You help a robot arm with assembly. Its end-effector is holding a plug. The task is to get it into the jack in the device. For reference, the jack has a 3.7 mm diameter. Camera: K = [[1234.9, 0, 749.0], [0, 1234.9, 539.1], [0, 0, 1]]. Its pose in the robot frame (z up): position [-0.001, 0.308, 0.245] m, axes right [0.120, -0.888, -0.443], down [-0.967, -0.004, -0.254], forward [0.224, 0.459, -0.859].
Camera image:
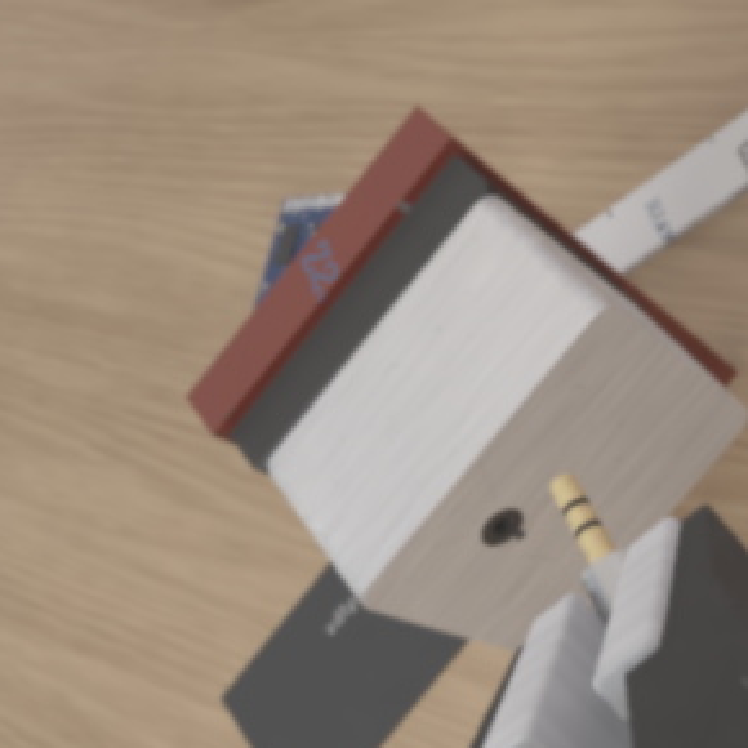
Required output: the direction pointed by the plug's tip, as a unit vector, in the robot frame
[0.79, 0.62, 0.06]

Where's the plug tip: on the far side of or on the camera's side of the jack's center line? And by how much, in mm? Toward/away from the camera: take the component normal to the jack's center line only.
camera's side, 41 mm

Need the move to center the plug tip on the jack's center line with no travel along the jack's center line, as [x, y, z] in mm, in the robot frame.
[-16.5, 13.5, -36.8]

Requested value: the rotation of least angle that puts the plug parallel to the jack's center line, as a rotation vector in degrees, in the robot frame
[-3, 2, 13]

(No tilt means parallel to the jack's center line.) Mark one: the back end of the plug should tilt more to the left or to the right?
right

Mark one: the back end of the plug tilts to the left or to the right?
left

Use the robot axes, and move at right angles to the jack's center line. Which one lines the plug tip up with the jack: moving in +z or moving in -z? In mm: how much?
-z, 37 mm

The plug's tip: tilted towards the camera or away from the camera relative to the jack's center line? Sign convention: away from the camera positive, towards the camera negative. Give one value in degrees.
-6.9
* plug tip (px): [561, 480]
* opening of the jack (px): [502, 527]
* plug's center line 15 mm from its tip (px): [613, 575]
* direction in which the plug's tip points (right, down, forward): [-0.48, -0.78, 0.41]

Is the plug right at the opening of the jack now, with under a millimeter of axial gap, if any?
no
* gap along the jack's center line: 32 mm
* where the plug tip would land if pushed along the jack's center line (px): [435, 340]
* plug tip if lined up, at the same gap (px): [611, 657]
